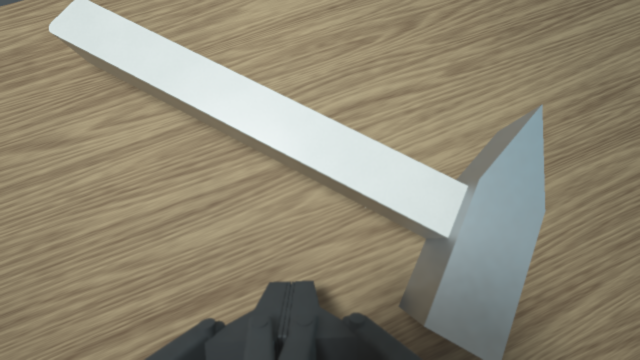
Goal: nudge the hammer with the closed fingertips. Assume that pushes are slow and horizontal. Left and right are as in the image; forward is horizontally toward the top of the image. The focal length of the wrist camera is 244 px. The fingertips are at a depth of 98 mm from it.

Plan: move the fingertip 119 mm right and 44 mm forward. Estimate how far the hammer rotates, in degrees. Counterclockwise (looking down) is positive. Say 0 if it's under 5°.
70

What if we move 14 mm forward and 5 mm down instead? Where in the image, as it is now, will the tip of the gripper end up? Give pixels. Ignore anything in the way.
(294, 265)

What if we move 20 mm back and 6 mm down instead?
(292, 353)
